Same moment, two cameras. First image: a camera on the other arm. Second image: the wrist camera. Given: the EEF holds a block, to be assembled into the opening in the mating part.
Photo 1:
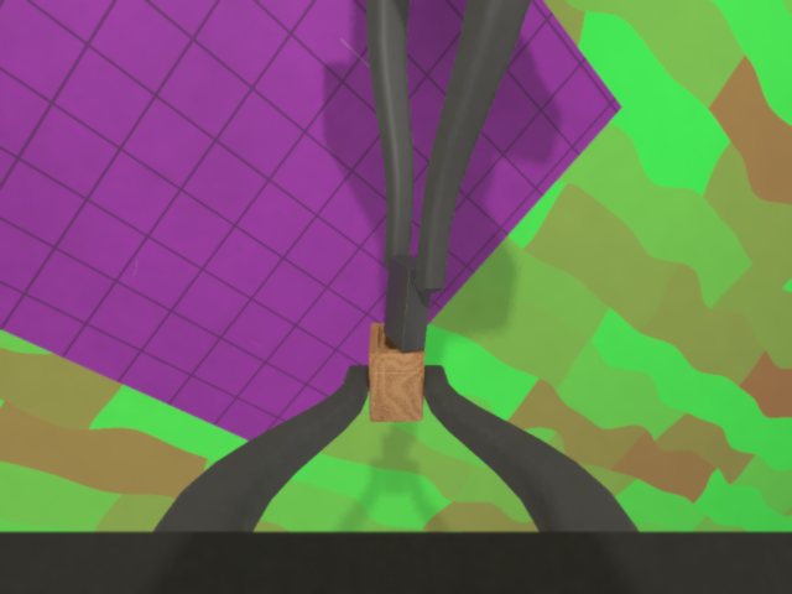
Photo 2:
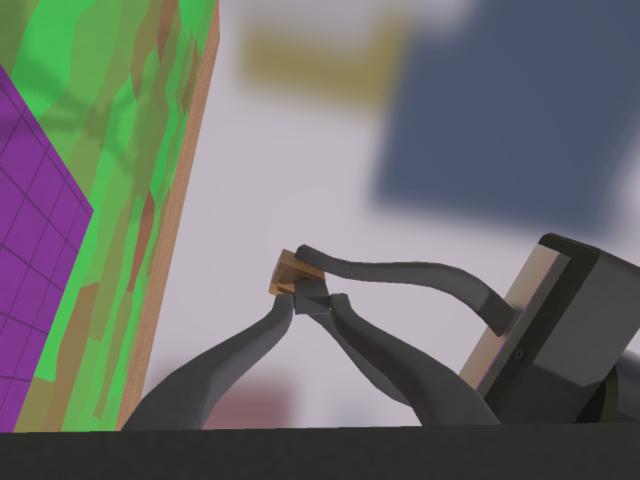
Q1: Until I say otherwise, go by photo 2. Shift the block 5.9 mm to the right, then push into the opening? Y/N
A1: No. That move goes the wrong way. Tilt the block's back end 4° away from the viewer, pivoting on its tip. Twist it 23° clockwise, as seen from its back end. Move the block 5.9 mm to the left. Then slide it straight in.
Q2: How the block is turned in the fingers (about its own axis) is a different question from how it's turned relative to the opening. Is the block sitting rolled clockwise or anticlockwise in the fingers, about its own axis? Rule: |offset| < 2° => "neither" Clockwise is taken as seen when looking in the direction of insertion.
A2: neither
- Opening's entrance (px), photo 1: (396, 337)
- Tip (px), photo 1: (403, 341)
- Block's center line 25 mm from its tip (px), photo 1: (410, 264)
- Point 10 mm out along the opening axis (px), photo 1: (396, 308)
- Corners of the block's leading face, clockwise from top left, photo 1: (382, 333), (404, 331), (424, 350), (401, 353)
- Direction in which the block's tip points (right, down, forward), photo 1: [-0.08, 0.94, 0.33]
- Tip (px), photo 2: (309, 286)
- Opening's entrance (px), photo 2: (297, 286)
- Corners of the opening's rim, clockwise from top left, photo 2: (283, 268), (319, 282), (310, 302), (274, 289)
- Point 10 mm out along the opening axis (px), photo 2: (296, 294)
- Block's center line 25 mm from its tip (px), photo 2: (312, 305)
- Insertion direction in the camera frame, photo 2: [-0.04, -0.25, 0.97]
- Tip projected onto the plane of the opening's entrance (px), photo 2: (309, 286)
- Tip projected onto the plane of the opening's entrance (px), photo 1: (403, 344)
